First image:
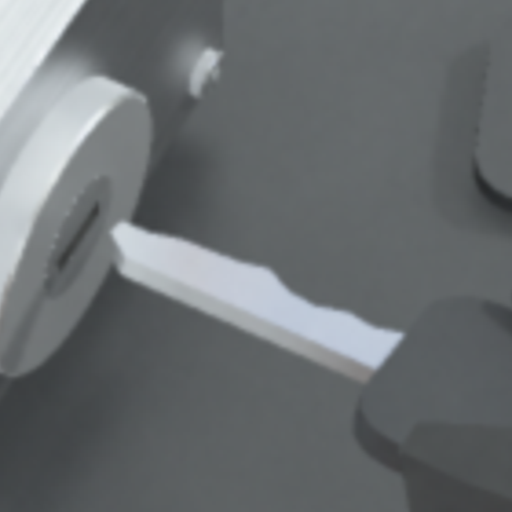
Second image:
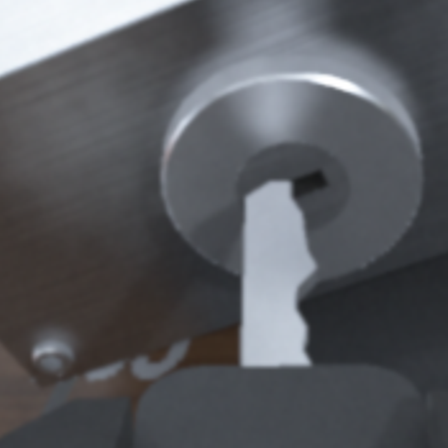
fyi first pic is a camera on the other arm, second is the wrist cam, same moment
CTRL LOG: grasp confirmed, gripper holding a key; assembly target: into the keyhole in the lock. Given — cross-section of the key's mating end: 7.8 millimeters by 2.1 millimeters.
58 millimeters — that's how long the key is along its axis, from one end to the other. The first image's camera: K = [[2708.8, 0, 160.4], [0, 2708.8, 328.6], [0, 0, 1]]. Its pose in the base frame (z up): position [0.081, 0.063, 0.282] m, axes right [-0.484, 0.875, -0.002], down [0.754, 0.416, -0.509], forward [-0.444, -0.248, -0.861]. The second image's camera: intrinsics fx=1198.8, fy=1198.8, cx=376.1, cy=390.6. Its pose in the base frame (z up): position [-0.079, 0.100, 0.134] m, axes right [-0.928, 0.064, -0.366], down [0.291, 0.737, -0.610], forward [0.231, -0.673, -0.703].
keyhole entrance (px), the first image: (78, 237)
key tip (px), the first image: (114, 235)
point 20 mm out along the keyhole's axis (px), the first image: (253, 319)
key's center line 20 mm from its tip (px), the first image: (293, 315)
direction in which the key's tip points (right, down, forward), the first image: [-0.88, -0.40, 0.27]
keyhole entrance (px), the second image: (293, 188)
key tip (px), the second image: (280, 189)
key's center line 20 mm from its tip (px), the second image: (281, 304)
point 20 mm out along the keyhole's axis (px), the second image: (296, 303)
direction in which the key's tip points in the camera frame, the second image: [-0.06, -0.72, 0.69]
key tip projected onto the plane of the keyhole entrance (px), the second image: (279, 166)
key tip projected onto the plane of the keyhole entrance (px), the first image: (76, 217)
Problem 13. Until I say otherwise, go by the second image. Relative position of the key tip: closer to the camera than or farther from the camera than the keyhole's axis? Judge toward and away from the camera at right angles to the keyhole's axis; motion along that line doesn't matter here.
closer
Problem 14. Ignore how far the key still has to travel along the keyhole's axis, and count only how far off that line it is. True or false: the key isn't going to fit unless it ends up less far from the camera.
False
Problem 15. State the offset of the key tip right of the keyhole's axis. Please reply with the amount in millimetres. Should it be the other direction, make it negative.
-2
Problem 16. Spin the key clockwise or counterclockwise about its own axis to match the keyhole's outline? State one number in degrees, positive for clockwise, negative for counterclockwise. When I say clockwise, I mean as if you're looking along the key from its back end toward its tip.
-24
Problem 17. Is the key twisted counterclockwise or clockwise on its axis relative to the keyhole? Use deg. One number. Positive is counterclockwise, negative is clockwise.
-24
